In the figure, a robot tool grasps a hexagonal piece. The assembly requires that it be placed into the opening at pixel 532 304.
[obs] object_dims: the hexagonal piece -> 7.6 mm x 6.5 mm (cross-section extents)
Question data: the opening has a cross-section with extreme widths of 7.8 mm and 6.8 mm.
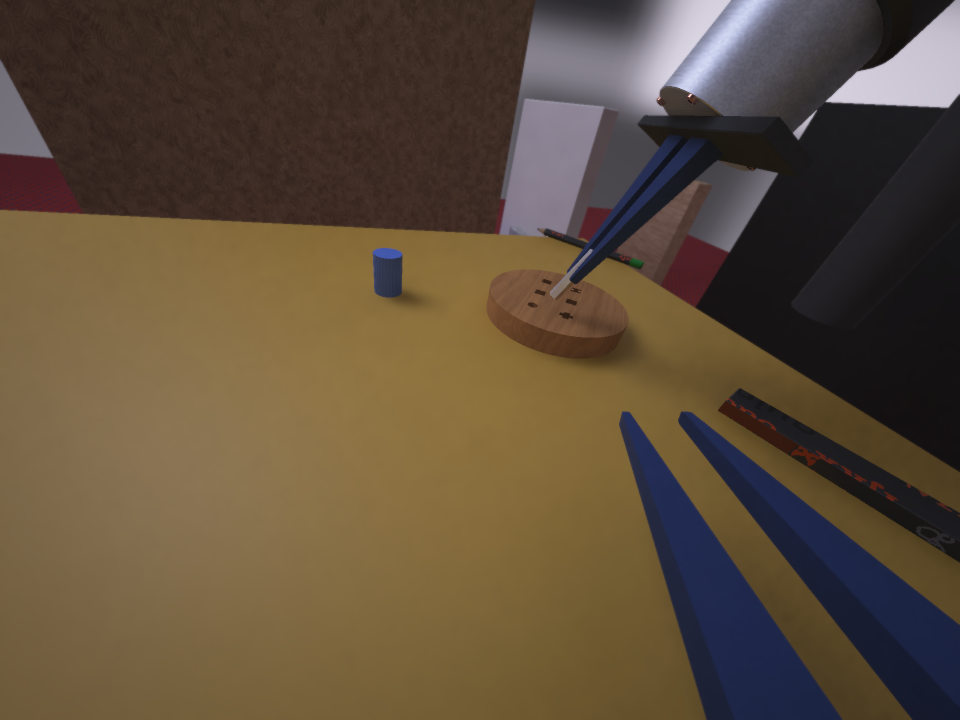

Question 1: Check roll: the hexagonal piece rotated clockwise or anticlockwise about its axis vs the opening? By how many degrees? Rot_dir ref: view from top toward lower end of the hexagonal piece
Unclear from this view: probably between 11 degrees anticlockwise and 52 degrees anticlockwise. A closer look or another angle would help.
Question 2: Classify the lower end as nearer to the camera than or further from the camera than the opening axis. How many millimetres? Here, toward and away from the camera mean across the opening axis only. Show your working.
Lower end at [553, 296], opening at [532, 304]
Gap along the axis ≈ 10.3 mm
Pushed straight in, it lands at [549, 310]
Its miss has a component of 0.8 px nearer to the camera
Scale that way ≈ 0.65 px/mm
Offset = 0.8 / 0.65 = 1.2 mm
So: Nearer, 1.2 mm
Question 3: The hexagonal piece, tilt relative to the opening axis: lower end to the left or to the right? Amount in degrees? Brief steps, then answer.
Lower end at [553, 296]
10 mm back along its center line: [564, 285]
If it were straight, that would be at [557, 282]
The difference has a component of 6.8 px to the right
At about 1.59 px/mm, that's 6.8 / 1.59 = 4.3 mm
Its top leans asin(4.3 / 10) = 25° that way, so its lower end points to the left
So: Left, 25 degrees
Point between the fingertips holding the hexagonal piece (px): [570, 278]
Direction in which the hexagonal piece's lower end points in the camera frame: [-0.54, 0.58, 0.60]
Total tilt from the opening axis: 25 degrees
